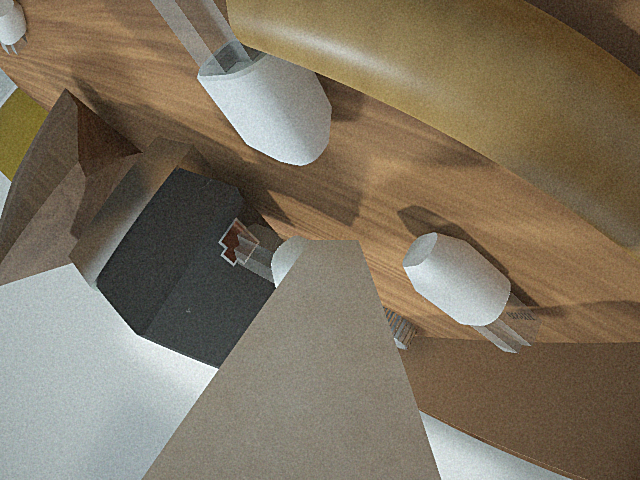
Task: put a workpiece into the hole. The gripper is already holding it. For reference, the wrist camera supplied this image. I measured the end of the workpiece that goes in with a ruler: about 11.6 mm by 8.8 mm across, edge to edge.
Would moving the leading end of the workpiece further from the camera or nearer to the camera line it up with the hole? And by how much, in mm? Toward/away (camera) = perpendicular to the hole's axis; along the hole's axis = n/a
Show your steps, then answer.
Tip at [249, 245], hole at [240, 242]
Gap along the axis ≈ 2.3 mm
Pushed straight in, it lands at [244, 242]
Its miss has a component of 4.3 px further from the camera
Scale that way ≈ 2.47 px/mm
Offset = 4.3 / 2.47 = 1.7 mm
So: Nearer, 1.7 mm
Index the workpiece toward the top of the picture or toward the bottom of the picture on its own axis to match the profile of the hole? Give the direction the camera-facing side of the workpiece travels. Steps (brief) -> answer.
Across its tip, its midline runs from [238, 253] to [261, 237]
Matched to the hole, that would run from [240, 258] to [258, 232]
So it's rolled about 26° toward the top of the picture
So: Down
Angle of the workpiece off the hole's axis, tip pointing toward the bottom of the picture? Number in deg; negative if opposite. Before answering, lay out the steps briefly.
Tip at [249, 245]
10 mm back along its center line: [275, 257]
If it were straight, that would be at [275, 257]
The difference has a component of 0.0 px toward the top of the picture
At about 3.83 px/mm, that's 0.0 / 3.83 = 0.0 mm
Its tail end leans asin(0.0 / 10) = 0° that way
So: 0
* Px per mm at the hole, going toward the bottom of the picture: 3.6
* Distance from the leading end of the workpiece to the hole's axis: 1.8 mm
